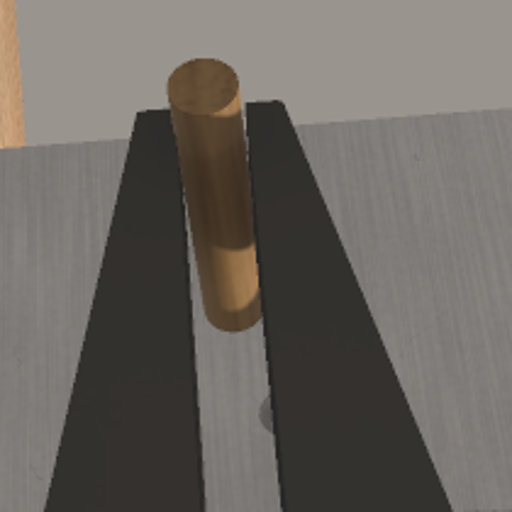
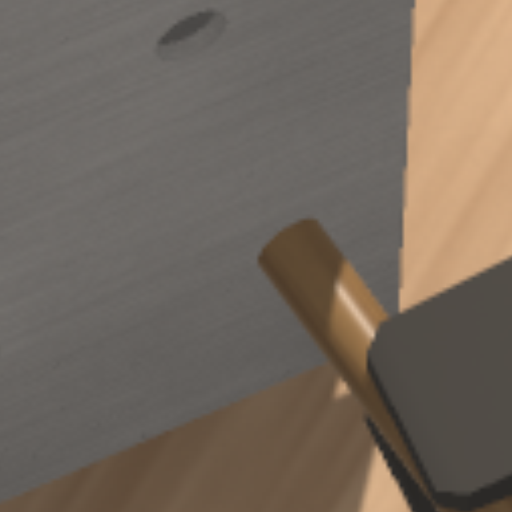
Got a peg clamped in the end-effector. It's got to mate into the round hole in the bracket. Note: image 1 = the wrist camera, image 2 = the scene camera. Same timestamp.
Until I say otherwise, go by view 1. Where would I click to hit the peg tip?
(234, 306)

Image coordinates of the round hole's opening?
(289, 413)

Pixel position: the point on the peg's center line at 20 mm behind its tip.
(215, 173)

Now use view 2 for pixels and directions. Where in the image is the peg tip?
(288, 243)

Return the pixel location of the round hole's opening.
(191, 36)

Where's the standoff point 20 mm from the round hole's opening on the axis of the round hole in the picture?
(311, 252)

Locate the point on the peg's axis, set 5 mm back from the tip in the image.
(326, 295)

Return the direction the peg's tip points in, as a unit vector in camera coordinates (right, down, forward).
[-0.56, -0.74, 0.37]

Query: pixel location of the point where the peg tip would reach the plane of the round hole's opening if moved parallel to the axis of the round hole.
(191, 67)

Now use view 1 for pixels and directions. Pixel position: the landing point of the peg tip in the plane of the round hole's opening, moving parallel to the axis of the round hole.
(243, 416)

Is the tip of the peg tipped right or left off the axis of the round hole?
right

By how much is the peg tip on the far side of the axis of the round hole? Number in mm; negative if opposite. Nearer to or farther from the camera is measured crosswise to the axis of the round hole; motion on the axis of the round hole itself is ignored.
-0.1

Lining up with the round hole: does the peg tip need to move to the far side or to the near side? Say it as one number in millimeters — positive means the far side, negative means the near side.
0.1

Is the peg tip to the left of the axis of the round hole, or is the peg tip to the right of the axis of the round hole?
left

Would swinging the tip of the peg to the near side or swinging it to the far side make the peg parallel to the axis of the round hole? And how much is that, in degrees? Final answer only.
8 deg to the near side

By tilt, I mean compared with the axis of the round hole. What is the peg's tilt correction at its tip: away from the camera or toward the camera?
The tip needs 8° toward the camera.
